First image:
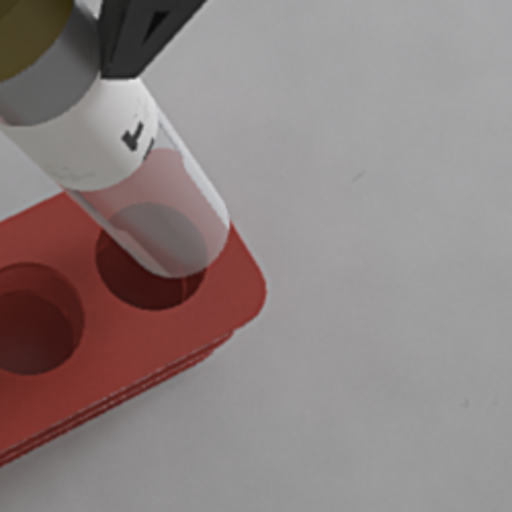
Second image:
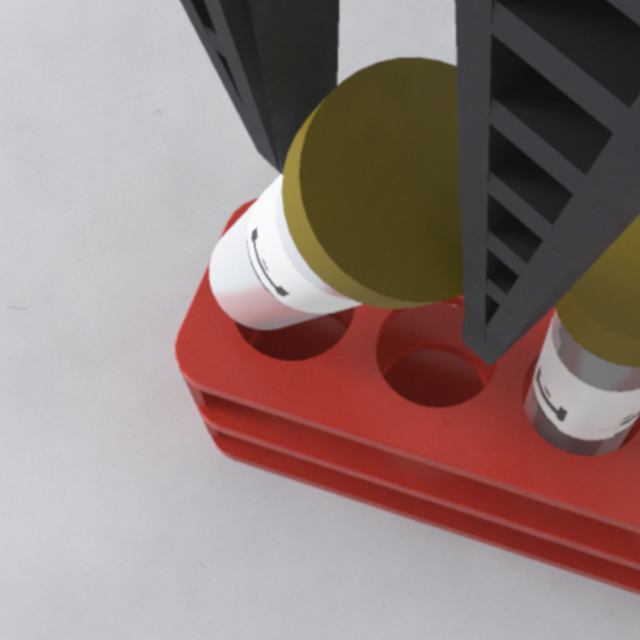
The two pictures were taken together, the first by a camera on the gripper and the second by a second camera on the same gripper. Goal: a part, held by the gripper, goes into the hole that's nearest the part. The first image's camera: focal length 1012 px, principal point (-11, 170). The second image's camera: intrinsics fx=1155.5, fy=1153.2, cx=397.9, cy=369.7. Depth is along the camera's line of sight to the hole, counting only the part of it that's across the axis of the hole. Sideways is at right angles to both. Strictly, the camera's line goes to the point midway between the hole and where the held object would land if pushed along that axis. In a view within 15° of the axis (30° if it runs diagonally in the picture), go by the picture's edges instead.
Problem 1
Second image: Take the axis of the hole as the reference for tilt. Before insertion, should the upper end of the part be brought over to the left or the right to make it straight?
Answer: left

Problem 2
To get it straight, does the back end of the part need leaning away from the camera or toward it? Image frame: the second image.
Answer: Away from the camera

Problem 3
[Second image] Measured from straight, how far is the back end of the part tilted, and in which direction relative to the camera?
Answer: 23°, toward the camera

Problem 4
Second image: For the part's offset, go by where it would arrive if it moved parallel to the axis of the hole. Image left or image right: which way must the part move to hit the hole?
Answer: Image right

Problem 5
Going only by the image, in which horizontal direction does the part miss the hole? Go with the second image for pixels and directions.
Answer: Leftward

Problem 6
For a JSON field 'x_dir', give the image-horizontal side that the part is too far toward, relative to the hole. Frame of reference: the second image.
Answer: left

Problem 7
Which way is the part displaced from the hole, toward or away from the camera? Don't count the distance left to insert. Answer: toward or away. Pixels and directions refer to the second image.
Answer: away

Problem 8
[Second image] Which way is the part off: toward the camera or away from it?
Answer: Away from the camera, 2.2 mm.
